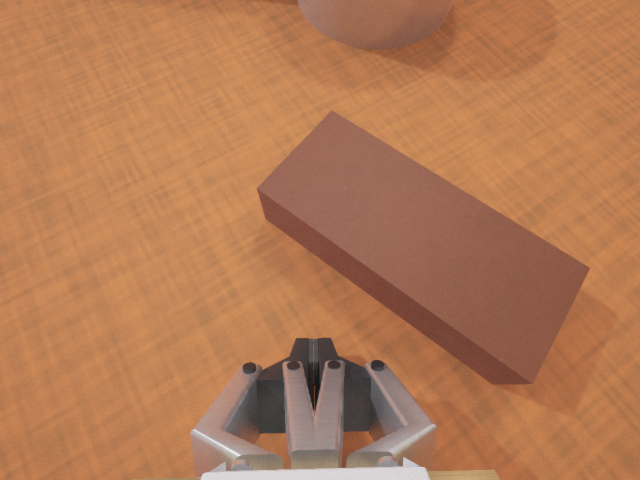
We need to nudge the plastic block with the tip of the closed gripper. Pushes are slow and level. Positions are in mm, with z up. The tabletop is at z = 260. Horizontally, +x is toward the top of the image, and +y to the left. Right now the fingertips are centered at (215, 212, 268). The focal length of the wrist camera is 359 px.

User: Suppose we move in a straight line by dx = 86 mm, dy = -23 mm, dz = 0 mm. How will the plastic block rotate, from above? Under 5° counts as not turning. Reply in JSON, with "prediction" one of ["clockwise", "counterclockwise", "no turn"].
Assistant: {"prediction": "clockwise"}
